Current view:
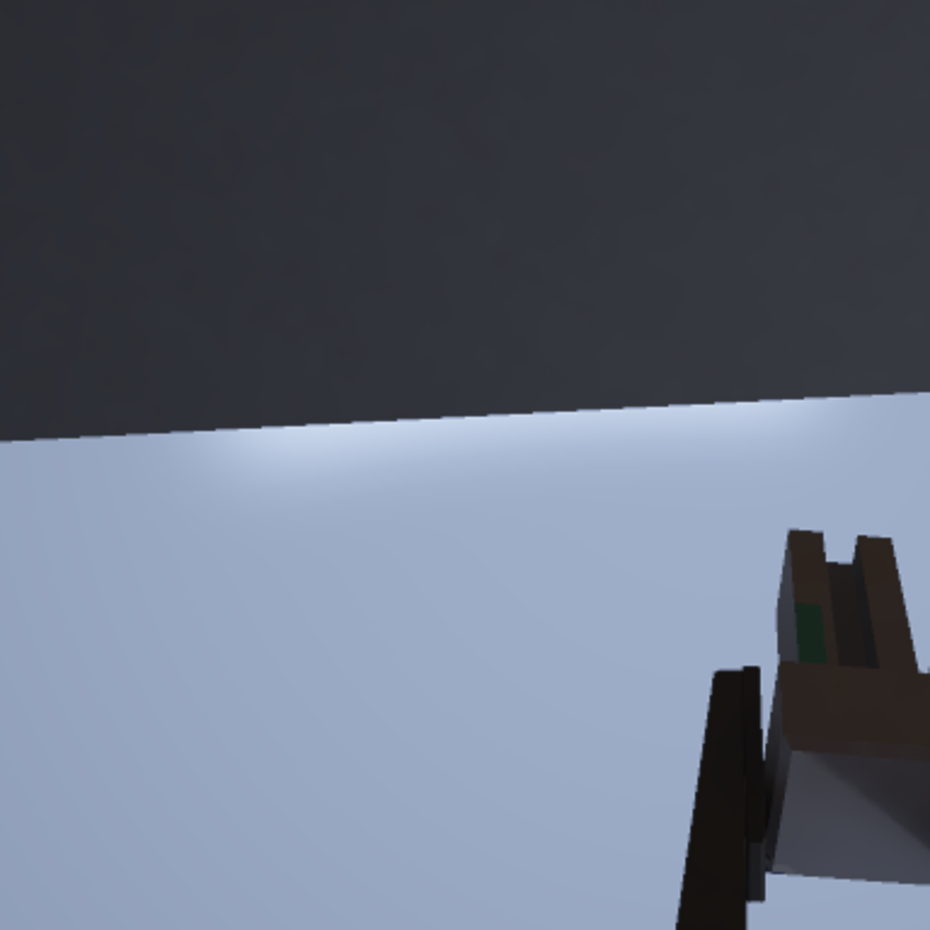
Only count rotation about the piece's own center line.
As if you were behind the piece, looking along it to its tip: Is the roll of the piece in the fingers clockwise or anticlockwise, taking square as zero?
Clockwise

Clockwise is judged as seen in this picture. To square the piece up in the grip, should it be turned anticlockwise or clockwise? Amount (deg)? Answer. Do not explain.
6 degrees anticlockwise

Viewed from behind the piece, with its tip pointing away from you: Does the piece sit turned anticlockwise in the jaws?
No
